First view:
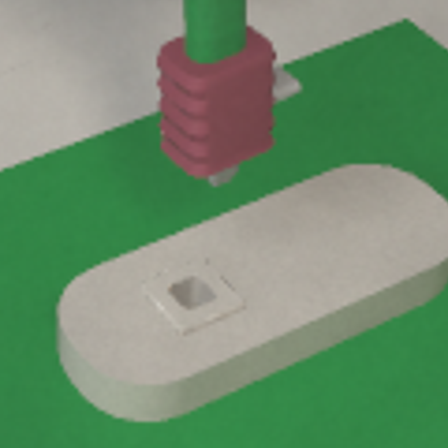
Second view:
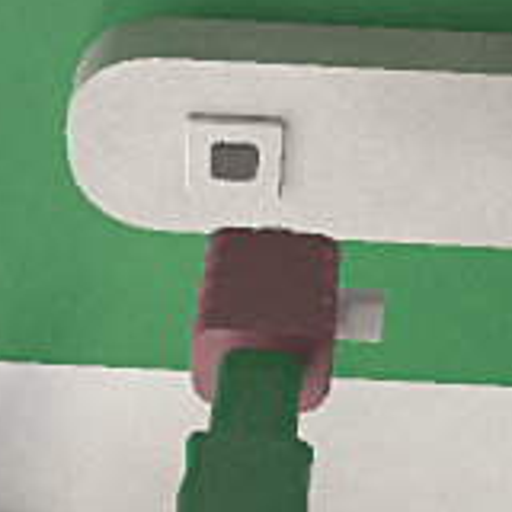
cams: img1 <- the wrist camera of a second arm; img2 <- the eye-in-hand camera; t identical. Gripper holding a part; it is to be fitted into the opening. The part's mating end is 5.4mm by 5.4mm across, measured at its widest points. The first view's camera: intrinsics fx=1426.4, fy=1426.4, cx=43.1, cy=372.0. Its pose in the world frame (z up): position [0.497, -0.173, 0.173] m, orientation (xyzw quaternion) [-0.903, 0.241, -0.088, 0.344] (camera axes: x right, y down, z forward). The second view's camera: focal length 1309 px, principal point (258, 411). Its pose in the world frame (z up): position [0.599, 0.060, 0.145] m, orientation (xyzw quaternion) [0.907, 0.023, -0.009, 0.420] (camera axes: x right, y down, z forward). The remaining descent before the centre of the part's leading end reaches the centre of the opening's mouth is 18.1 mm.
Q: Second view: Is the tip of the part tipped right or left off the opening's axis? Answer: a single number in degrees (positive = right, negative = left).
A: 3

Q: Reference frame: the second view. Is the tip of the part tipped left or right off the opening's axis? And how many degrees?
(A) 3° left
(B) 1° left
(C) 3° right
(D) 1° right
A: C

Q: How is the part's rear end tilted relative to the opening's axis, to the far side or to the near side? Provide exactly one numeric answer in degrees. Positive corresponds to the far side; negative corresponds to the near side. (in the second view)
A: -5

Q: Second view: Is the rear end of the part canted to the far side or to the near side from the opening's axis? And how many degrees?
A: Near side, 5°

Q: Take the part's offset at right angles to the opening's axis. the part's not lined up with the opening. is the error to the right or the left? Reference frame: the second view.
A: to the right

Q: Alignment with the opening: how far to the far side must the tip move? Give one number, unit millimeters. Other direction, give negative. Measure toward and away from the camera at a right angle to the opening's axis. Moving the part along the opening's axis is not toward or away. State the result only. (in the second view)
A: 4

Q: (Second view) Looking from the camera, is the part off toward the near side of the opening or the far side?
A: Near side
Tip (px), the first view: (217, 177)
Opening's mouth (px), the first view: (192, 291)
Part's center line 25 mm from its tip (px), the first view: (215, 33)
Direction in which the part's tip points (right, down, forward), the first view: [0.10, 0.70, 0.71]
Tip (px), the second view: (276, 238)
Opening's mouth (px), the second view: (234, 162)
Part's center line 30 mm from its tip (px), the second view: (254, 420)
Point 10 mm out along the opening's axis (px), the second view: (230, 214)
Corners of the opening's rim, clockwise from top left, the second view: (210, 141), (259, 144), (257, 182), (210, 179)
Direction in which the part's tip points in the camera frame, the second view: [0.08, -0.70, 0.71]
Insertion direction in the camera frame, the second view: [0.04, -0.76, 0.65]
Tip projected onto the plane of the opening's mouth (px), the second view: (280, 139)
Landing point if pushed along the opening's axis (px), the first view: (207, 264)

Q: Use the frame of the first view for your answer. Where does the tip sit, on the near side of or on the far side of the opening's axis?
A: Far side

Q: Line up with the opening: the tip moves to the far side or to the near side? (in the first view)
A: Near side

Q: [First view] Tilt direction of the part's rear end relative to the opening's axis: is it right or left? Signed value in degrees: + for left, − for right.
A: 6

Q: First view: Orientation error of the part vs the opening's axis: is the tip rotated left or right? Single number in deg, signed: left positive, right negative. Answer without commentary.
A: -6
